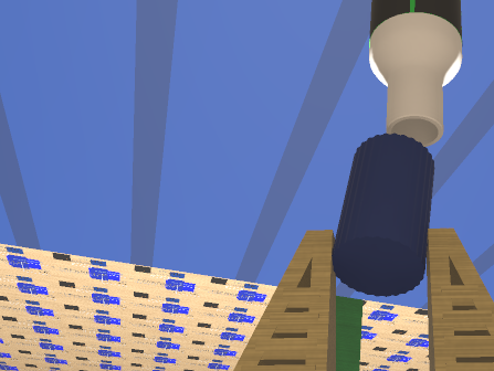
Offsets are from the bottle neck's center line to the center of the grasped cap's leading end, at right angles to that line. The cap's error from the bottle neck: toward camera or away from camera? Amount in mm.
Away from camera, 4.3 mm.
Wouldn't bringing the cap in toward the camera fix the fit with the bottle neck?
Yes
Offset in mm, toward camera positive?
-4.3 mm
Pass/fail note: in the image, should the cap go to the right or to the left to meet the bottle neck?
To the right
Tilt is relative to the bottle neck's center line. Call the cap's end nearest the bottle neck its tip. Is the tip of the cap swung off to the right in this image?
Yes.
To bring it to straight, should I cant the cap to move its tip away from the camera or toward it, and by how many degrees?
Tip toward the camera, 15°
